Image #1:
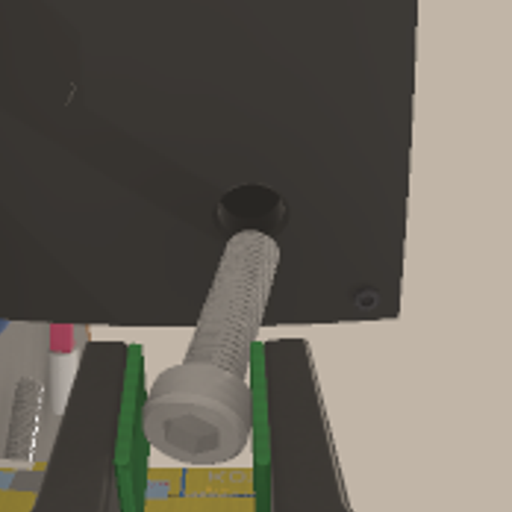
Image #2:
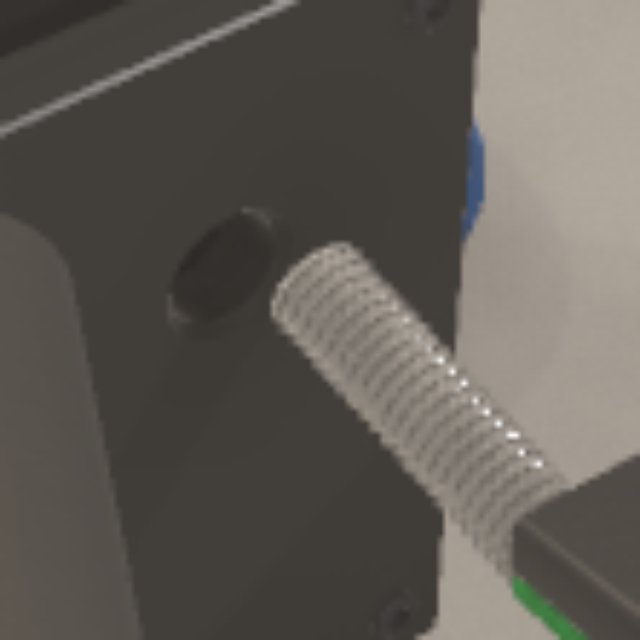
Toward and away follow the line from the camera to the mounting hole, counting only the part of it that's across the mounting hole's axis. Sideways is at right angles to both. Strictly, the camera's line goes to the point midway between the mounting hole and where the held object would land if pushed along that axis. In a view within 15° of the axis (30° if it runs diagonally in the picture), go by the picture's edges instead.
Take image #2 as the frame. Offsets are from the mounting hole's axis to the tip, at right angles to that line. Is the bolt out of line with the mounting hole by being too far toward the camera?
No

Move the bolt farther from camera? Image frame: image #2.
No

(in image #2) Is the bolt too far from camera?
Yes

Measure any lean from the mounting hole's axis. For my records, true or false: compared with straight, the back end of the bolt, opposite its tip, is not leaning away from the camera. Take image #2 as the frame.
False

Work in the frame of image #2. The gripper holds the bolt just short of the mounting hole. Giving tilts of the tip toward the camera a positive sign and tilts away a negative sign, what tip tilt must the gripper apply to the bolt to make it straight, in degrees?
-10°

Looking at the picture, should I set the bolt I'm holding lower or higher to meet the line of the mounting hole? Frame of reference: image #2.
lower

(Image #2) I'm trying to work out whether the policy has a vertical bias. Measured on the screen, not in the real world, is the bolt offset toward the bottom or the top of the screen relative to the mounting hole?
Top

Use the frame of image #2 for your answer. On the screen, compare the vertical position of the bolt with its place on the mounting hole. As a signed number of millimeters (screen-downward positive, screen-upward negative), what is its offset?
-4 mm

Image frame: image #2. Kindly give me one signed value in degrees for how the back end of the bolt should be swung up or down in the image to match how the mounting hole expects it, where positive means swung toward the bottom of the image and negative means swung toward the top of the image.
-6°

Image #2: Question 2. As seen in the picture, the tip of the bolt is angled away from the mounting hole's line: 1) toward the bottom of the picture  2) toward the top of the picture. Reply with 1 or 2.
2

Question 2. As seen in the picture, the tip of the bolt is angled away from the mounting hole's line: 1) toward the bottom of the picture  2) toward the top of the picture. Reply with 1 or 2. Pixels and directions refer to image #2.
2
